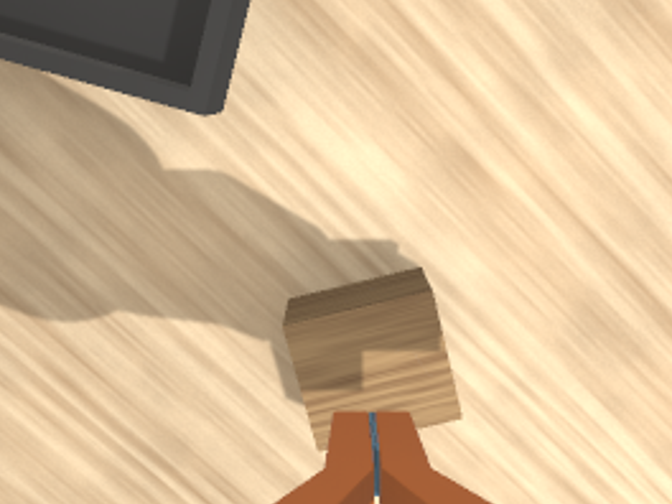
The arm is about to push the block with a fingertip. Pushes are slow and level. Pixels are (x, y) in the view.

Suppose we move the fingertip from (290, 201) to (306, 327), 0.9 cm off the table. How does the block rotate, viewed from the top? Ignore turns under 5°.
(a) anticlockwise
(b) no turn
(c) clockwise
a
